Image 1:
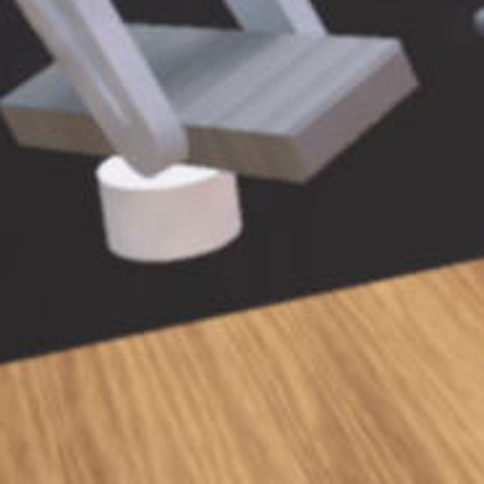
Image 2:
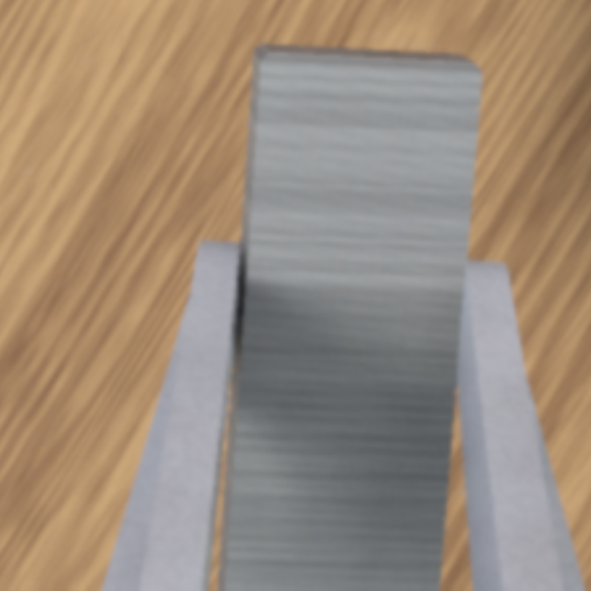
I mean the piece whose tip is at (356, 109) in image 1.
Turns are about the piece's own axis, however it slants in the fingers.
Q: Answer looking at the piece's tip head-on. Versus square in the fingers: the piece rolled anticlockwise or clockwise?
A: Anticlockwise
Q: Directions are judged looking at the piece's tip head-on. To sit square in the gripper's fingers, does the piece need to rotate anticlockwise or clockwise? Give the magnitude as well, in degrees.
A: Clockwise, 8 degrees
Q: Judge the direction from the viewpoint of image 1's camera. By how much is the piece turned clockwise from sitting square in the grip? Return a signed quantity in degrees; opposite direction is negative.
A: -8
